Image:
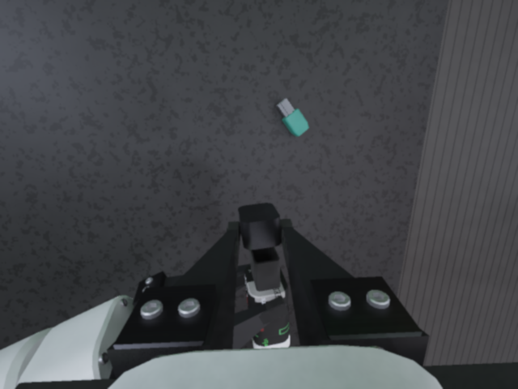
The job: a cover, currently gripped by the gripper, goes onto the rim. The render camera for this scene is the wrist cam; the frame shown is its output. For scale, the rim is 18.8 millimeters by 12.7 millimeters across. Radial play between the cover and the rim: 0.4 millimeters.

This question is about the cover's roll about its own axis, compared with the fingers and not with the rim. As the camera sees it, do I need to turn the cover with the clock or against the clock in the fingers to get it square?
with

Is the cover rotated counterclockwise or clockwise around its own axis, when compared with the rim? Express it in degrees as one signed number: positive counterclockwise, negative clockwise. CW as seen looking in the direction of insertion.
-3

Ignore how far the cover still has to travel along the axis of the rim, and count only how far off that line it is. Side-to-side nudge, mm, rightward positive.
1.2 mm

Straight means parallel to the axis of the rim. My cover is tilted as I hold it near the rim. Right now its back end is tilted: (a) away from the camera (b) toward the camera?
a

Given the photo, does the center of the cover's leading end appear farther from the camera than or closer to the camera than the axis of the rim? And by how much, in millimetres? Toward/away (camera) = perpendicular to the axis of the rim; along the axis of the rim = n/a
closer, 3.8 mm

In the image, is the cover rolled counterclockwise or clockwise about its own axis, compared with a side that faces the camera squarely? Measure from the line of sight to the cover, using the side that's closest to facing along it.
counterclockwise

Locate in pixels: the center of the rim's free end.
(263, 251)

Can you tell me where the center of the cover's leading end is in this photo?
(260, 237)

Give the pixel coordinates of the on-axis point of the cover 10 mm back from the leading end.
(258, 217)

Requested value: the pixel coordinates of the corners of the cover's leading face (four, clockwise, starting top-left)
(240, 230), (273, 225), (283, 245), (244, 251)

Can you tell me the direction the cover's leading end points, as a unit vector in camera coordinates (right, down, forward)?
[0.10, 0.95, 0.28]

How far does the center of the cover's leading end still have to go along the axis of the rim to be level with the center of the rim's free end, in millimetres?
10.8 mm

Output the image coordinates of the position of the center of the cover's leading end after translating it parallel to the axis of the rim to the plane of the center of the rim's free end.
(261, 255)
